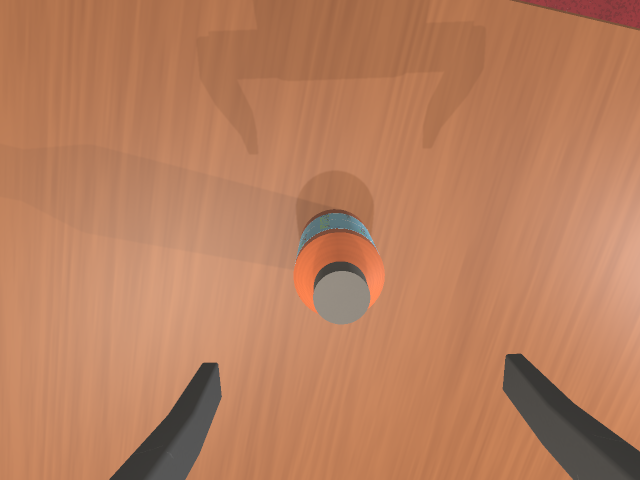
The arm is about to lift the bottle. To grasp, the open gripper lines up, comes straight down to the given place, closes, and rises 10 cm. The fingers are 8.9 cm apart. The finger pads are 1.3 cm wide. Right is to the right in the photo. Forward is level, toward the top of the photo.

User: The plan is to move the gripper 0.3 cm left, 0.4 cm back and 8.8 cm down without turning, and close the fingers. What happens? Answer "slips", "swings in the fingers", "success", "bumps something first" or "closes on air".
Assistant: success

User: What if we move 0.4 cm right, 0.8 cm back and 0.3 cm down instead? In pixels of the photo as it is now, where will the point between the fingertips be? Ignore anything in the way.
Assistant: (371, 393)

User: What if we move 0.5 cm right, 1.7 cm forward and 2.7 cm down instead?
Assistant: (370, 294)
